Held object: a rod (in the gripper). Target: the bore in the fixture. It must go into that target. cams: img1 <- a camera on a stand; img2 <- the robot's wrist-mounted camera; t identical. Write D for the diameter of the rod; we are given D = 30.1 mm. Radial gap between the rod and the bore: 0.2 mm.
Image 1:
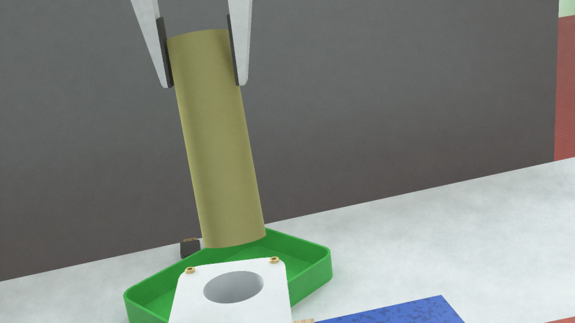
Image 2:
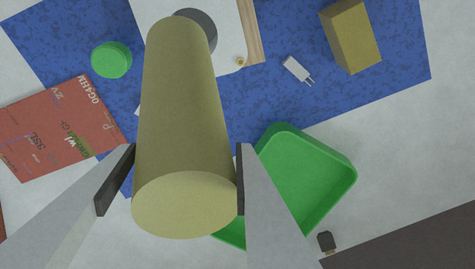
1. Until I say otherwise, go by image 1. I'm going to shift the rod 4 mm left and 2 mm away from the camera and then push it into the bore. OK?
Not yet. Swing the rod's tail end 16 degrees toward the camera, pivoting on its leading end. Then make that move, and slide it straight in.
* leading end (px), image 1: (235, 240)
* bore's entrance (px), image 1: (233, 286)
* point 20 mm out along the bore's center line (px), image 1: (227, 250)
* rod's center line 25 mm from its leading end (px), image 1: (225, 188)
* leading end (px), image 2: (177, 45)
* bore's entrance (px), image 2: (190, 36)
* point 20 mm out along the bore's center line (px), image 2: (187, 43)
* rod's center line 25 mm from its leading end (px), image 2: (179, 71)
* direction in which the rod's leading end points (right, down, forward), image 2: [-0.16, -0.65, 0.74]
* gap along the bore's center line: 26 mm
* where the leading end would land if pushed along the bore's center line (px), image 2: (182, 36)
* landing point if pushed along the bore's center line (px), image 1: (242, 286)

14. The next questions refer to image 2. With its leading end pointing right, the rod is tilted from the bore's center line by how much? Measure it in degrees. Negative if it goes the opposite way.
-7
